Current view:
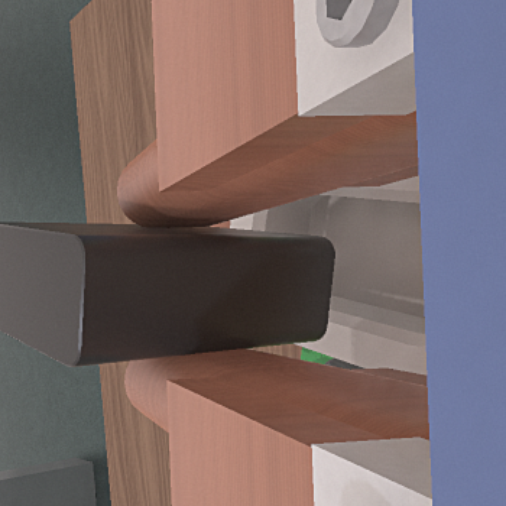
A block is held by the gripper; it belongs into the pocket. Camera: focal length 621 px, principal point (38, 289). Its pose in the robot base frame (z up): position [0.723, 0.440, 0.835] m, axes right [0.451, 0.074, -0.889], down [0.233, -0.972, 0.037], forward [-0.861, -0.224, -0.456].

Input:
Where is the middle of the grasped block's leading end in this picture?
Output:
(246, 276)
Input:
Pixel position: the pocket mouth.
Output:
(340, 255)
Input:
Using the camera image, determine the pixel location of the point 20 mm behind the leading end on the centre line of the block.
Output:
(164, 279)
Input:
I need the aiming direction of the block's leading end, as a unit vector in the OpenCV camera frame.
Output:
[0.89, -0.03, 0.46]
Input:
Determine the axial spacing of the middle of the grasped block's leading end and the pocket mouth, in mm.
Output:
16
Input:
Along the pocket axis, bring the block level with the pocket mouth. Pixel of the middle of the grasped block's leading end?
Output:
(304, 275)
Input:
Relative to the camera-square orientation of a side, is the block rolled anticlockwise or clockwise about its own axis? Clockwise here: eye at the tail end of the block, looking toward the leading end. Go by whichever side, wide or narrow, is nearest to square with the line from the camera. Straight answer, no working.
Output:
Clockwise
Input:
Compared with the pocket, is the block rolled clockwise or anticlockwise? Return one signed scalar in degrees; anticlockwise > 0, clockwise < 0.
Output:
3
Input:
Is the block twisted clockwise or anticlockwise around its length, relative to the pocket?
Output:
Anticlockwise
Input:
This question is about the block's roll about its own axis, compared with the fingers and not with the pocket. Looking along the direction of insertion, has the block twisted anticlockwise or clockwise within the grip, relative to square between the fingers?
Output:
clockwise
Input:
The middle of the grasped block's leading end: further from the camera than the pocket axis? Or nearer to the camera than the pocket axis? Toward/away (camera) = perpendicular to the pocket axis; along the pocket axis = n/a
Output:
Further
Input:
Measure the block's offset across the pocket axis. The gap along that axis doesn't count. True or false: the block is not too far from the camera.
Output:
False
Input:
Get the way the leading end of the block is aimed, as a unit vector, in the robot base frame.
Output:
[0.00, 0.00, -1.00]
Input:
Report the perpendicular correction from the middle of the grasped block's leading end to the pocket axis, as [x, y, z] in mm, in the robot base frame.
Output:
[7.4, 5.4, 0.0]
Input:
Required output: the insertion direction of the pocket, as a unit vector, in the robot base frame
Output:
[0.00, 0.00, -1.00]
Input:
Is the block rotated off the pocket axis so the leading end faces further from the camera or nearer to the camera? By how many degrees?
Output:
0°
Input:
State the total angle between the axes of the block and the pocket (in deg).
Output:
0
